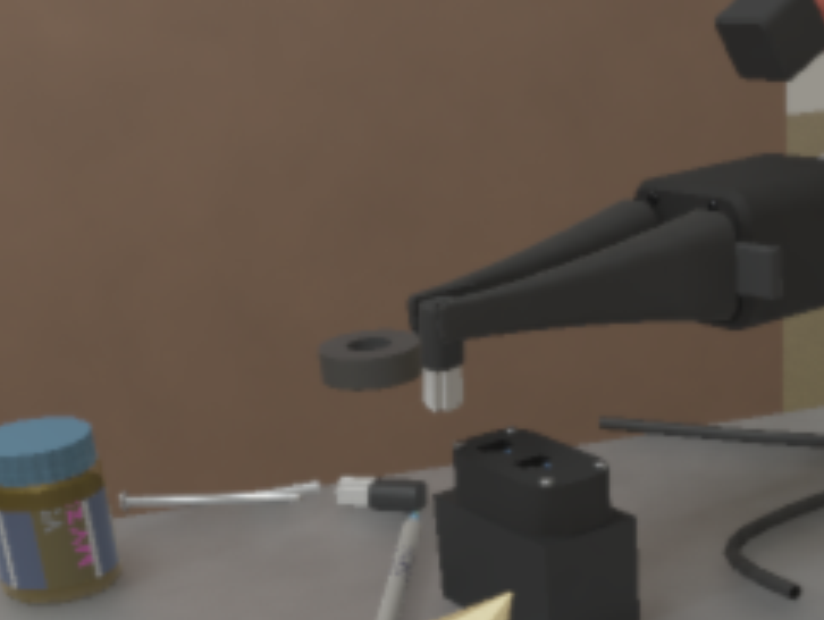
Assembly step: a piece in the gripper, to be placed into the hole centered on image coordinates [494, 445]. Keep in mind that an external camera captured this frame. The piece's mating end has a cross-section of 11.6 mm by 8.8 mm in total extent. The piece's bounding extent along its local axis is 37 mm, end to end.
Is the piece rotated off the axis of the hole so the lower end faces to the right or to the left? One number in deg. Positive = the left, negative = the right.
+3
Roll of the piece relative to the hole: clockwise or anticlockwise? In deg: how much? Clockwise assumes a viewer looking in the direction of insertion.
Hard to tell from this view: probably between 36 deg clockwise and 12 deg anticlockwise. A closer look or another angle would help.
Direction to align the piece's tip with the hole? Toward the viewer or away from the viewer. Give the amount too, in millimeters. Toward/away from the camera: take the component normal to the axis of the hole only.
Can't tell exactly from this view: probably between 7 mm toward and 8 mm away. A closer look or another angle would help.
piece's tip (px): (443, 404)
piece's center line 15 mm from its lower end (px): (442, 364)
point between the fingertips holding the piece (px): (425, 319)
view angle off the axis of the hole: 71 deg
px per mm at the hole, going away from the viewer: 0.9
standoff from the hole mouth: 16 mm
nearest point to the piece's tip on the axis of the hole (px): (491, 401)
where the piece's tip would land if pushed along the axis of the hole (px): (447, 449)
